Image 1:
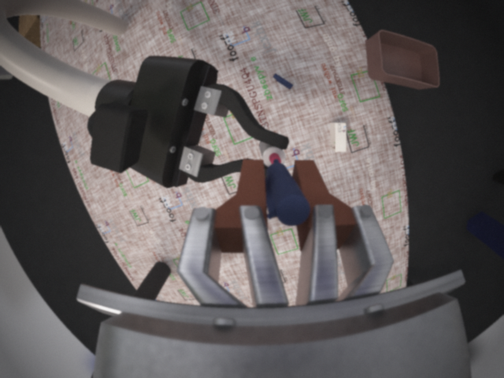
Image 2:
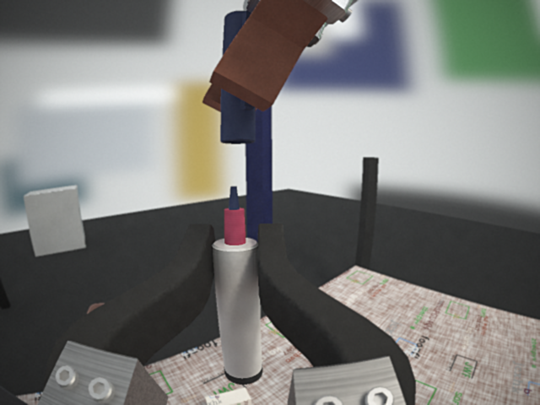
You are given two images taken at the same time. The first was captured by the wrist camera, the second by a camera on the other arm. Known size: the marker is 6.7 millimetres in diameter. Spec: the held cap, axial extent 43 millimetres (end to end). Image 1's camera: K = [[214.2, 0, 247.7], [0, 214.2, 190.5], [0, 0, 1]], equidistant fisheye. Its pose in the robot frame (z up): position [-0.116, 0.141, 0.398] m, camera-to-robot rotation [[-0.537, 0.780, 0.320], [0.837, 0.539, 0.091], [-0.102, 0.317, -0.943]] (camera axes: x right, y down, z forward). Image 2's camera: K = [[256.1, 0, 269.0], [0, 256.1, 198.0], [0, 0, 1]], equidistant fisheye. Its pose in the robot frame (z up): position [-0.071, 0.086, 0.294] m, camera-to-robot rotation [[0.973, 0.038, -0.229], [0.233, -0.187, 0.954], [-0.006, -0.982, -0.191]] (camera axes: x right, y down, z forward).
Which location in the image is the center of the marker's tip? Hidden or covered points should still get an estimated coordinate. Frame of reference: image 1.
(277, 164)
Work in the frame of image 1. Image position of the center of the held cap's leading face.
(277, 172)
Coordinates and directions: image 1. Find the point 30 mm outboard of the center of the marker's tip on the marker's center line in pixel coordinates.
(286, 181)
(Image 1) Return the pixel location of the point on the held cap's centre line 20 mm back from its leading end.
(282, 186)
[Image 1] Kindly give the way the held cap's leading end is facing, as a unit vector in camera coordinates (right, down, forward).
[0.01, -0.34, 0.94]
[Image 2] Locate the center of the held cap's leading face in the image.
(237, 142)
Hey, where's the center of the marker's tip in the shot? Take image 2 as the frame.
(233, 186)
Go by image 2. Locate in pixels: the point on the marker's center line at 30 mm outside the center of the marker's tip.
(233, 90)
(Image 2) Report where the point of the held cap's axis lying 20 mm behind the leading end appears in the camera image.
(238, 79)
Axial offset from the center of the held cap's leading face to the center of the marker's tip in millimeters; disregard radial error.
13 mm
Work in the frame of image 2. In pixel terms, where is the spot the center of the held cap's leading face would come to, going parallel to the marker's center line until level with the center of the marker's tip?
(238, 186)
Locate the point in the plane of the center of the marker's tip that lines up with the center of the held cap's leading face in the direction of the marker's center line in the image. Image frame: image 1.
(274, 166)
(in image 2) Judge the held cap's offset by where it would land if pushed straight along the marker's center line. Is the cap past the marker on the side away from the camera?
No
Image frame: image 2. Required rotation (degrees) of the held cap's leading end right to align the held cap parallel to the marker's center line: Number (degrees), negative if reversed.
0
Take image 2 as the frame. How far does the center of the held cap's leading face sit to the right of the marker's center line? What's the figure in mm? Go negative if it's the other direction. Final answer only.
1
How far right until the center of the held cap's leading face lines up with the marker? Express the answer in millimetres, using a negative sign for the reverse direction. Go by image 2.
-1
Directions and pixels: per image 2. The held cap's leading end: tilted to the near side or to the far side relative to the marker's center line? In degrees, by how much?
0 deg
